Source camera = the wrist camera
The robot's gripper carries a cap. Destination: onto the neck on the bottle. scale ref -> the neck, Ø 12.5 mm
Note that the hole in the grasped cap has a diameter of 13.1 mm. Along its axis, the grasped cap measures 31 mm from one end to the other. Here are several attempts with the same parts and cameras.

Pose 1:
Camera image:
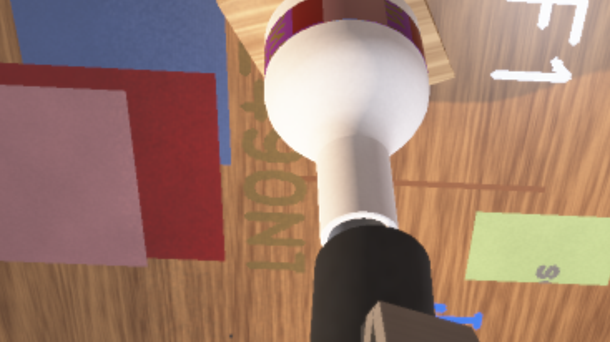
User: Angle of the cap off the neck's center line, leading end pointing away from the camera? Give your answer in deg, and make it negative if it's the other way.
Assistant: 12

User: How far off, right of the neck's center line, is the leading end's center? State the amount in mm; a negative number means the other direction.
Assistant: 2

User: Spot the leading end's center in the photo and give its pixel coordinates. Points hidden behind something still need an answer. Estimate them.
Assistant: x=372, y=268

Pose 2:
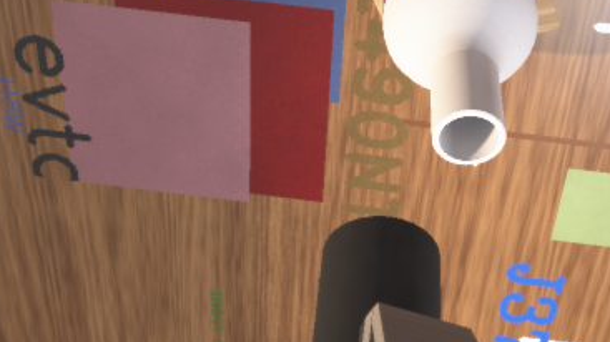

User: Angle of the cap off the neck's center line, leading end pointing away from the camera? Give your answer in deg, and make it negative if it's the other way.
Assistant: 2

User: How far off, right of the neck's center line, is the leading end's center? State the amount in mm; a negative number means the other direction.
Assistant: -14

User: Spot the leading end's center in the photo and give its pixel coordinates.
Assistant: x=381, y=255

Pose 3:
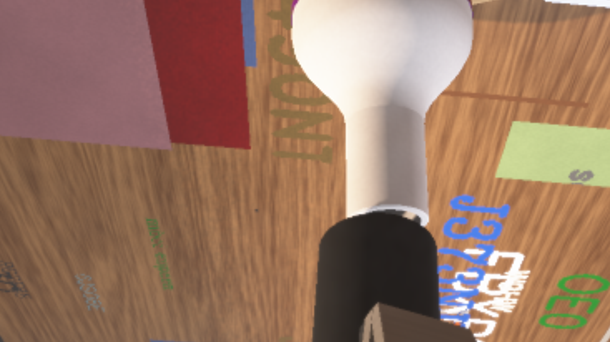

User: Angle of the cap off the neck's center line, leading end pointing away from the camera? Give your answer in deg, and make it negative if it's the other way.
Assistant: 20

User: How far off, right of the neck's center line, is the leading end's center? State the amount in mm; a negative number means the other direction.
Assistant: -2

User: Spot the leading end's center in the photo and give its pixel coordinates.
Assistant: x=378, y=250

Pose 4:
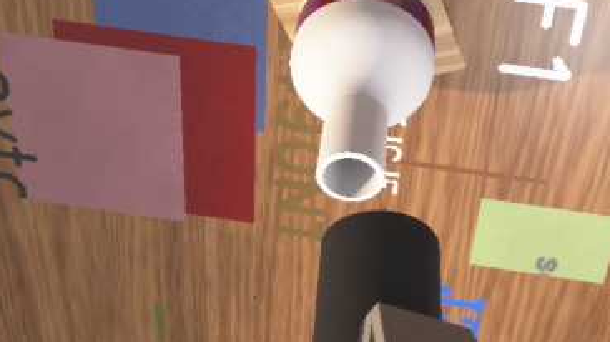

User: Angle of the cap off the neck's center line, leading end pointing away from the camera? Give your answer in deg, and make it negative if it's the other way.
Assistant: -3

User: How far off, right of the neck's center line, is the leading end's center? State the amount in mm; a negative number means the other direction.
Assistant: 6

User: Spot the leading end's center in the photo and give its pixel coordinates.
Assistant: x=380, y=247

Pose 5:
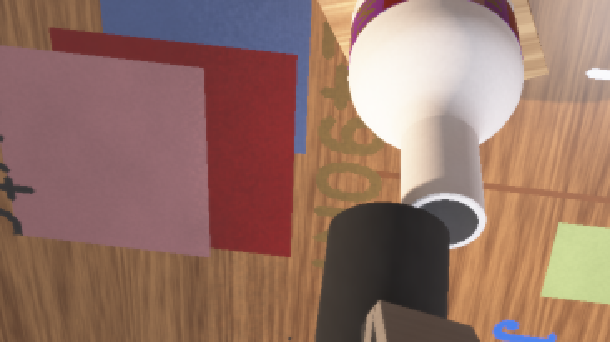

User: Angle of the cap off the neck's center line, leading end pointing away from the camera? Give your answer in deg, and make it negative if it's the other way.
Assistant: -10

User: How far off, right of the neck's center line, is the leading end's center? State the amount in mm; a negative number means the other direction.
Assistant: -8

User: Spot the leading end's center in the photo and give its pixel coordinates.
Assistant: x=389, y=233

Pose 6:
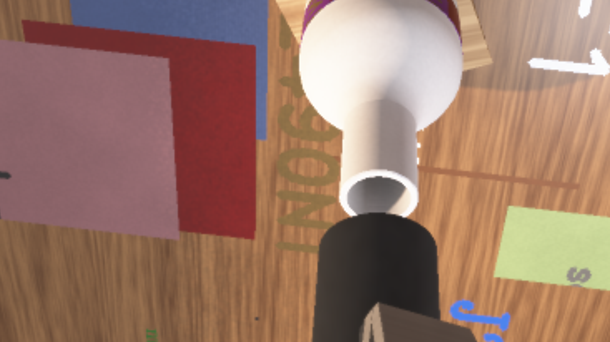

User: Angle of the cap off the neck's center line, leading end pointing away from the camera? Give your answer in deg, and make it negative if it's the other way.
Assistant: 0

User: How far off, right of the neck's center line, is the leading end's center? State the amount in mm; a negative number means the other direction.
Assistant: 0

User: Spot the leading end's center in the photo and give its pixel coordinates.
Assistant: x=378, y=250

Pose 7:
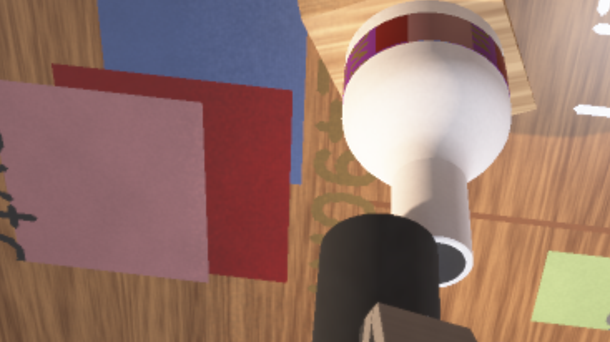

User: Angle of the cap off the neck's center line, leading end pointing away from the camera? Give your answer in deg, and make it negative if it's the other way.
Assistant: 0

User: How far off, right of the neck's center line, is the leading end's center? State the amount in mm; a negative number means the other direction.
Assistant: -8

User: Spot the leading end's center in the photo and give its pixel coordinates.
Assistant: x=379, y=251
